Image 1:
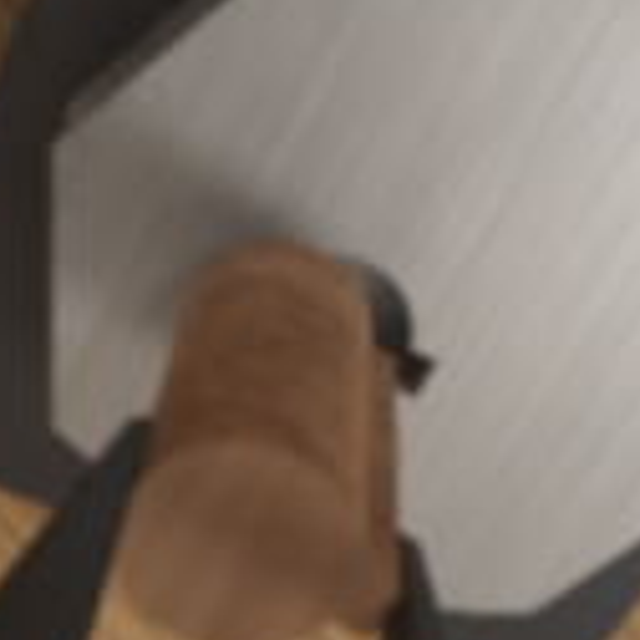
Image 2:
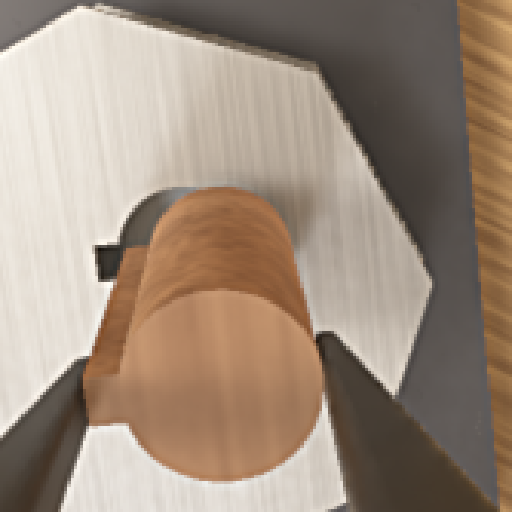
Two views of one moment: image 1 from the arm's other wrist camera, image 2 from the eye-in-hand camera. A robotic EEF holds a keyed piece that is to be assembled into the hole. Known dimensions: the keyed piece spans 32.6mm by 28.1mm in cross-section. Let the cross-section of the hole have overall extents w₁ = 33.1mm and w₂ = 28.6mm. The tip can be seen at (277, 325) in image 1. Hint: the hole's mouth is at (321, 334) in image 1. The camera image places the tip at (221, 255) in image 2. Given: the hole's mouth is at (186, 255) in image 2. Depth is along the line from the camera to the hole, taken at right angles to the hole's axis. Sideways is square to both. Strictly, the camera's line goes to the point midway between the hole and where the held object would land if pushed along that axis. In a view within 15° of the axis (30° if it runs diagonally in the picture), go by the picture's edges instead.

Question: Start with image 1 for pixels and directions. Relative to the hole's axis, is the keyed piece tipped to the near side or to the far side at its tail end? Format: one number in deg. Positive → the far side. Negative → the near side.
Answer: -3.9
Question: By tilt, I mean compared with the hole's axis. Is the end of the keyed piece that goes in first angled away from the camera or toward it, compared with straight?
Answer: away
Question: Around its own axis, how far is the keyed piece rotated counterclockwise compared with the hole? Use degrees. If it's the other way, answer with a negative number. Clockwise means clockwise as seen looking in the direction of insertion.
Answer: -0.3
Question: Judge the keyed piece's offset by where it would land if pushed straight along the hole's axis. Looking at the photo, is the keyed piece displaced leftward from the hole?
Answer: Yes
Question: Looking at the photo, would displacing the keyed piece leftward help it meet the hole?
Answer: No
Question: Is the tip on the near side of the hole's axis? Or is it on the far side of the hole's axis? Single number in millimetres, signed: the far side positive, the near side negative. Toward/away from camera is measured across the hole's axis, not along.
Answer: -3.3
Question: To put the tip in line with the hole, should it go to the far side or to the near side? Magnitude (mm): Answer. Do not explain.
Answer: Far side, 3.3 mm
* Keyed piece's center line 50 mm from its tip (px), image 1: (246, 506)
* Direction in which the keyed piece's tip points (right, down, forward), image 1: [-0.02, -0.39, 0.92]
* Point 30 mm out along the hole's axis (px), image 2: (163, 305)
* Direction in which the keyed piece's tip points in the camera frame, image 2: [0.02, -0.20, 0.98]
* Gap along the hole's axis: 2.8 mm
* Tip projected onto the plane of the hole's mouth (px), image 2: (222, 251)
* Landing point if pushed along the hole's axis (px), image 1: (277, 316)
